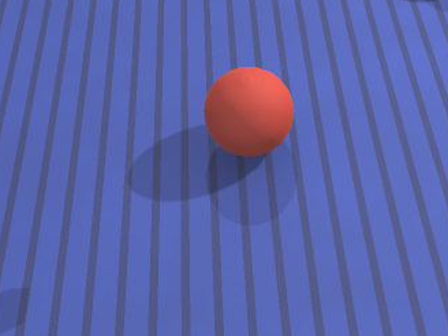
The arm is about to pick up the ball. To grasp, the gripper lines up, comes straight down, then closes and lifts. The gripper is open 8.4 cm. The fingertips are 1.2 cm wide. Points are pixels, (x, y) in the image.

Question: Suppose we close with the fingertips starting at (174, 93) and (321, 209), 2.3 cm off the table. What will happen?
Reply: A finger catches its edge, and pushes it aside.
